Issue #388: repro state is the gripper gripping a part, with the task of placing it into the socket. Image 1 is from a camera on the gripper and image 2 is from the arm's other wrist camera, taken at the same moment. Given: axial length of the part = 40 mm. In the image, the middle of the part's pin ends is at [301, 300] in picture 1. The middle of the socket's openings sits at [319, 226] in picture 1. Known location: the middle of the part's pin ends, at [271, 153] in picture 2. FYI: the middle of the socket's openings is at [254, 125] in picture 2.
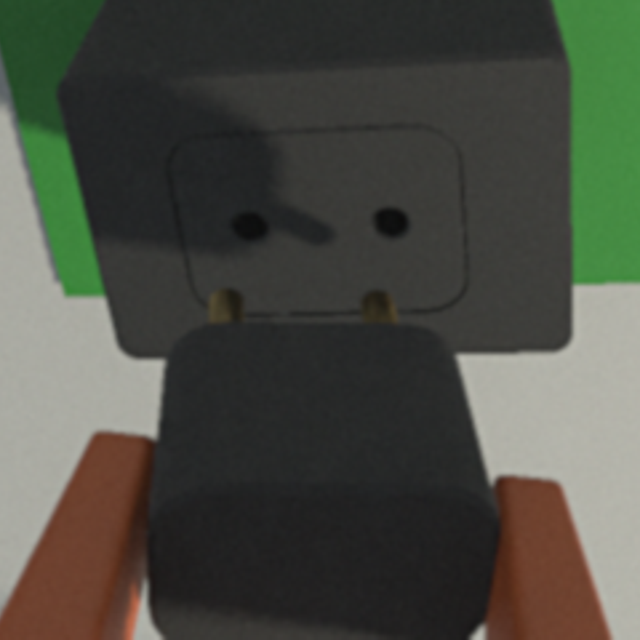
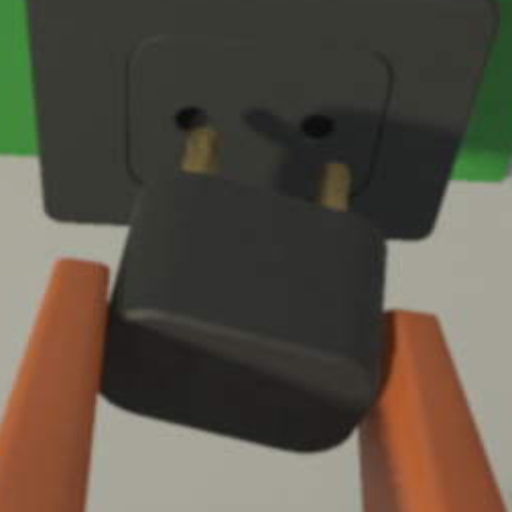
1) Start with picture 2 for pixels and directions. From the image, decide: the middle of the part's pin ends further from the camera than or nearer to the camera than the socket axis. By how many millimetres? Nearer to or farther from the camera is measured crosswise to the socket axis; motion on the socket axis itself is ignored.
3 mm nearer
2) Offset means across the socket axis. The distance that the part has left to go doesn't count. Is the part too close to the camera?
Yes.
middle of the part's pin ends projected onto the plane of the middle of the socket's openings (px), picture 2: [269, 107]
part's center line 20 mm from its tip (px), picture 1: [310, 417]
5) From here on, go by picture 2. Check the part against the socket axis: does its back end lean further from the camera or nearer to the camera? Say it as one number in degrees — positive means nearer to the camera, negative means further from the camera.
-2
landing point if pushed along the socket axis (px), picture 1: [308, 248]
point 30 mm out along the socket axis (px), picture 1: [300, 400]
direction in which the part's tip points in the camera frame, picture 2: [0.14, -0.76, 0.63]
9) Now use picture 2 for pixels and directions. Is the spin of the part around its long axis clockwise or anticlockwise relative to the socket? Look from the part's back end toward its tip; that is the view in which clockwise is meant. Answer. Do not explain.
clockwise
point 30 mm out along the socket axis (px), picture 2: [257, 274]
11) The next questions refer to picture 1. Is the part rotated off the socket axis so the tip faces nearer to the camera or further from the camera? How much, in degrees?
4 degrees further
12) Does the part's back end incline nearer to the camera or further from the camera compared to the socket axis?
nearer
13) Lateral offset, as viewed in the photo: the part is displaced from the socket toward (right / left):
Left
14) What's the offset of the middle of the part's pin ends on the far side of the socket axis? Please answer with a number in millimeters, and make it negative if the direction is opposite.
4
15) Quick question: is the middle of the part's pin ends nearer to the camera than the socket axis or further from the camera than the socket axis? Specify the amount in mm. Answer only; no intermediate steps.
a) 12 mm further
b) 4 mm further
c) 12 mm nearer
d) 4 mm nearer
b
